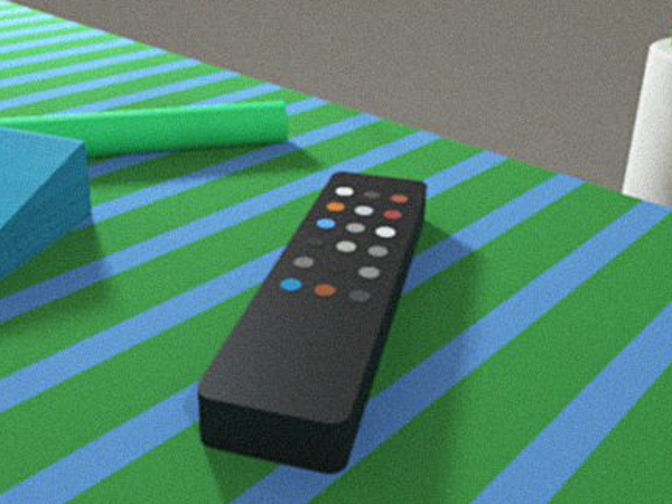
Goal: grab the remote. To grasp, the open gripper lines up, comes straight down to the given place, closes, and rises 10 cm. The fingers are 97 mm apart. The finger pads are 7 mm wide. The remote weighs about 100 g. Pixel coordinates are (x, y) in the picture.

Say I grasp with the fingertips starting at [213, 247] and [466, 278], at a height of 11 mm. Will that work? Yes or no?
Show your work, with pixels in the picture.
Way in: clear.
The fingers overlap it by 6 mm from their tips.
Width at the pads: 43 mm
Once gripped, the pads press on it head-on.
Weight: about 100 g
Center of mass: [338, 283], 11 mm horizontally from the middle of where it's gripped
The pads can hold that.
Answer: Yes
